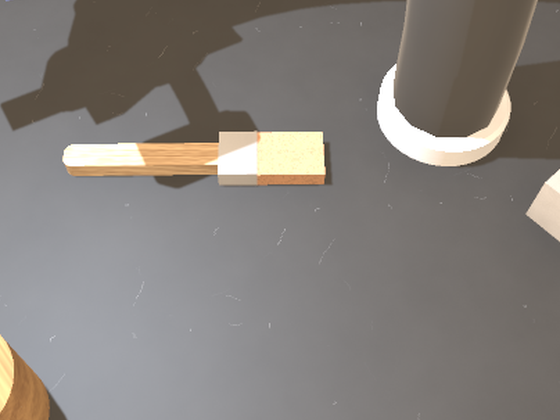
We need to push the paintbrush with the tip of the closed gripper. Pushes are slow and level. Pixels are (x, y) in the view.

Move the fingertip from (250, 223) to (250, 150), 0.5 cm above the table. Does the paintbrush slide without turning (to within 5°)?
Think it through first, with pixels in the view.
In the view, it goes mostly up.
The center of mass is at (213, 158).
The push's line passes right of the center of mass.
Pushing up, right of the center of mass, turns it counterclockwise.
Answer: No.
